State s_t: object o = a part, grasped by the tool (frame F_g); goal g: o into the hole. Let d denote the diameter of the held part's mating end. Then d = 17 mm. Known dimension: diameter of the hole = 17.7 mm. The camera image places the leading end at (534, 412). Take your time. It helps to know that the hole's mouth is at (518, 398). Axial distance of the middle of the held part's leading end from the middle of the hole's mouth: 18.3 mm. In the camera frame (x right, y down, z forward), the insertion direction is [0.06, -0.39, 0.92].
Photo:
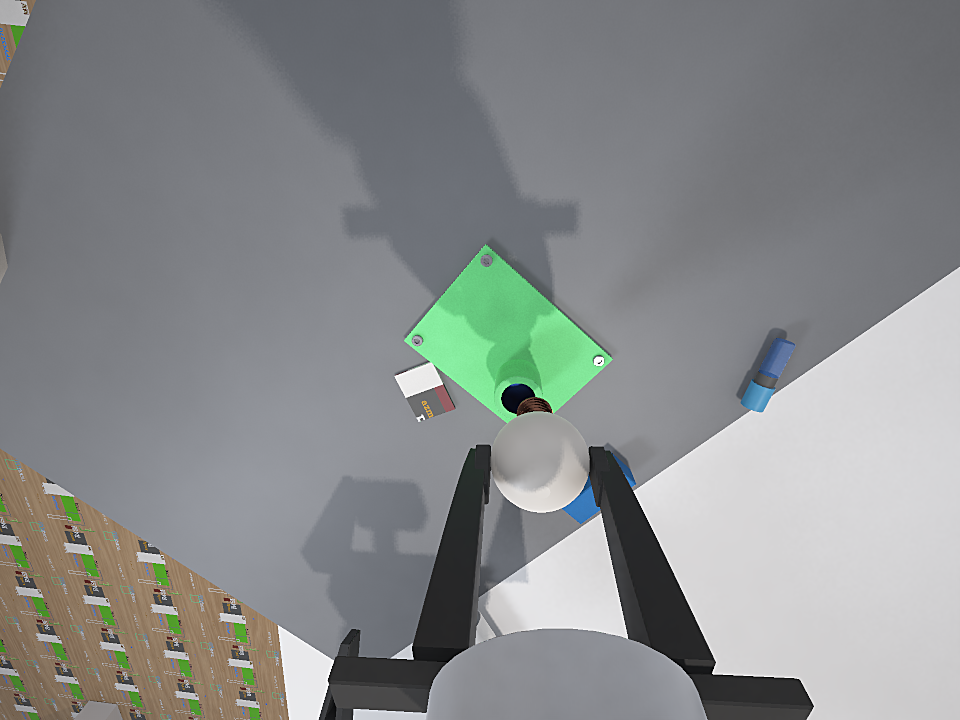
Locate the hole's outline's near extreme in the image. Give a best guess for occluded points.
(517, 383)
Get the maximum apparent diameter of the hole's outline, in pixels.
35 px
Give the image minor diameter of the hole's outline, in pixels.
31 px
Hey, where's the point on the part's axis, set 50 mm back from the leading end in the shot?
(541, 478)
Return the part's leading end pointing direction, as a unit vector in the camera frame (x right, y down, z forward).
[0.06, -0.39, 0.92]
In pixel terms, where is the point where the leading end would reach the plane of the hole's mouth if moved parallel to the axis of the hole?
(532, 394)
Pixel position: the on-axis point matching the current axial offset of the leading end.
(518, 416)
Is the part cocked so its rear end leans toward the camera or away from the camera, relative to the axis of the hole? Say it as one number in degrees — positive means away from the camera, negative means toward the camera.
0
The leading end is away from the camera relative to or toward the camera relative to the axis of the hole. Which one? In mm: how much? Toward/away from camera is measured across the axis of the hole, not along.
toward, 2.0 mm
